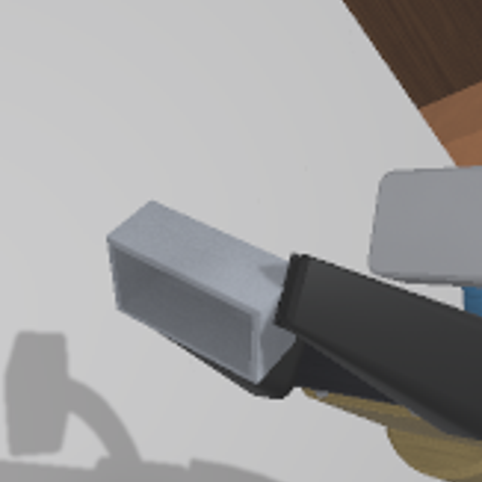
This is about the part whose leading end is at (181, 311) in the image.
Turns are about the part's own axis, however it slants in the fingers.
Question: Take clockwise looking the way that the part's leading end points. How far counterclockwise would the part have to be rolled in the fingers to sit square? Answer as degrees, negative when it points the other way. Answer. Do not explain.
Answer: -23.9
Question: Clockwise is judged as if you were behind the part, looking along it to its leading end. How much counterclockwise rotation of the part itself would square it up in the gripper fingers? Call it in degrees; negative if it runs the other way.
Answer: -23.9
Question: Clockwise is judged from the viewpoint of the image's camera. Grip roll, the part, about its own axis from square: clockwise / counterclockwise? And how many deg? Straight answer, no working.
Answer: 23.9° clockwise
